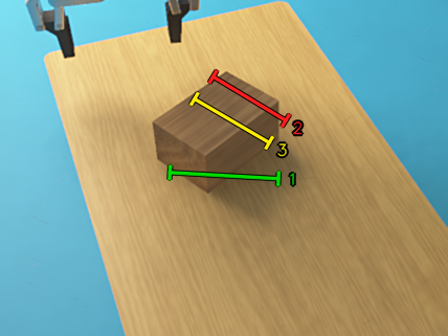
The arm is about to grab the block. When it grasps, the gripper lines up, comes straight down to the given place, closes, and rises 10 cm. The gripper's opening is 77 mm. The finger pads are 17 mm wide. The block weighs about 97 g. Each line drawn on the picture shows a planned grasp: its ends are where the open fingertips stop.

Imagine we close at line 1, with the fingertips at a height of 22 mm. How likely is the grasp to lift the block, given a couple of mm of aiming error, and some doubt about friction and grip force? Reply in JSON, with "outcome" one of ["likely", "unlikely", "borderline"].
{"outcome": "unlikely"}
